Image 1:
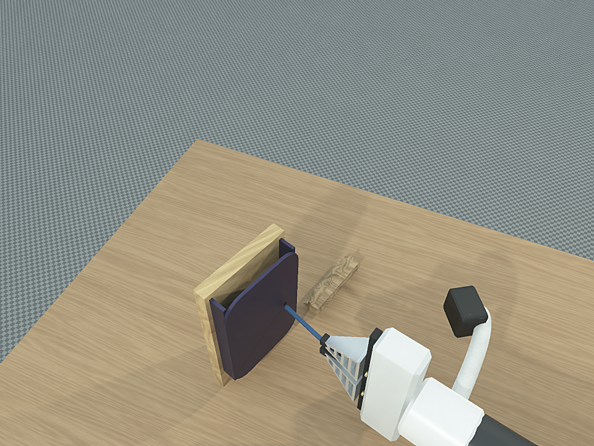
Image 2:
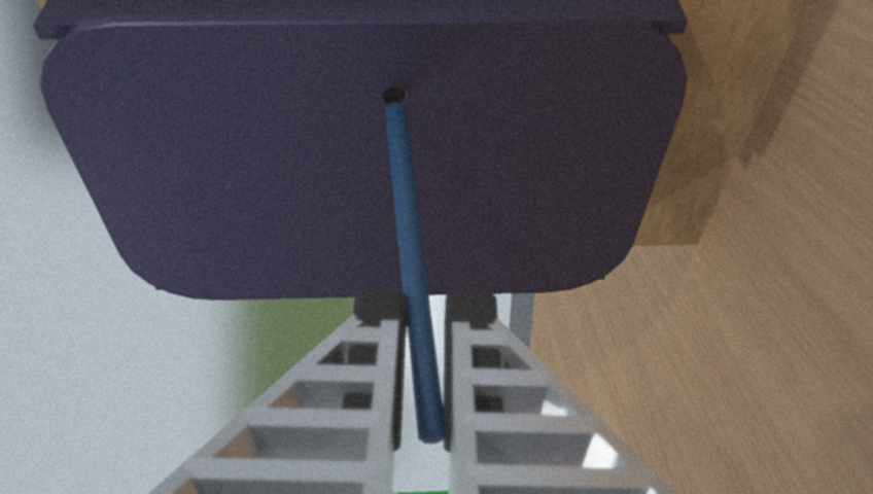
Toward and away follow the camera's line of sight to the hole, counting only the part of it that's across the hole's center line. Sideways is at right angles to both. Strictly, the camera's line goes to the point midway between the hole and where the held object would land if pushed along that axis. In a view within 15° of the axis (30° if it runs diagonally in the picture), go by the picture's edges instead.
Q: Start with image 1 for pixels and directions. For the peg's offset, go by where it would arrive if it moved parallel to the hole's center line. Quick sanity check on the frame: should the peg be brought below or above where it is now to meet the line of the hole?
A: Above
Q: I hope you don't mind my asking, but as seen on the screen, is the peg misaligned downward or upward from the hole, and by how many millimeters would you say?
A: Downward, 1.4 mm
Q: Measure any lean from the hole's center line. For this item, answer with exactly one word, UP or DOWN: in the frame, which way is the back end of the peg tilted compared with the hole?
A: DOWN
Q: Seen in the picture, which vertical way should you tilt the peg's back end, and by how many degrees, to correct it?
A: Up, 5°
